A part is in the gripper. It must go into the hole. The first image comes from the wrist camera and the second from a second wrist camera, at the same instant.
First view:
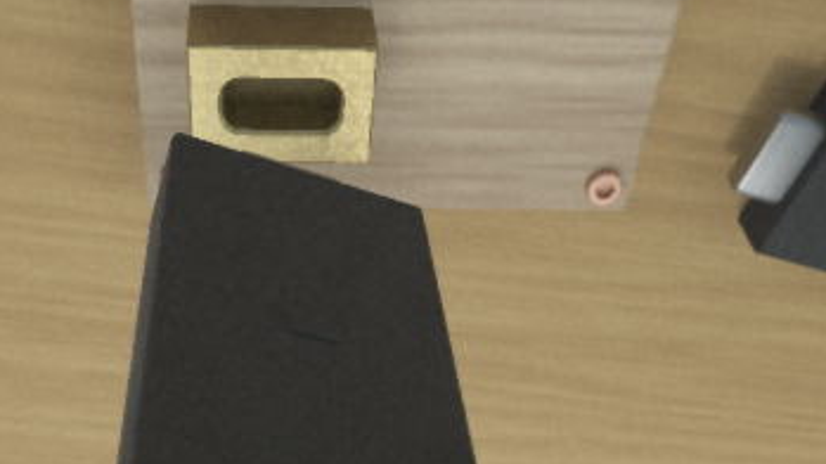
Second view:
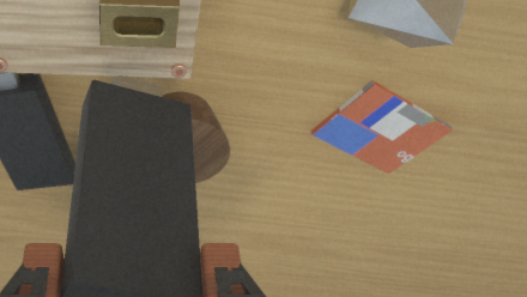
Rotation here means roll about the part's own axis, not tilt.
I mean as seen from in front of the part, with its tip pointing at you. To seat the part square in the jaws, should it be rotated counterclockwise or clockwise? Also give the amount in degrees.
Clockwise, 18°
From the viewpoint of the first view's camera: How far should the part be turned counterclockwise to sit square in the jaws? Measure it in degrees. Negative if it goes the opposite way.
18
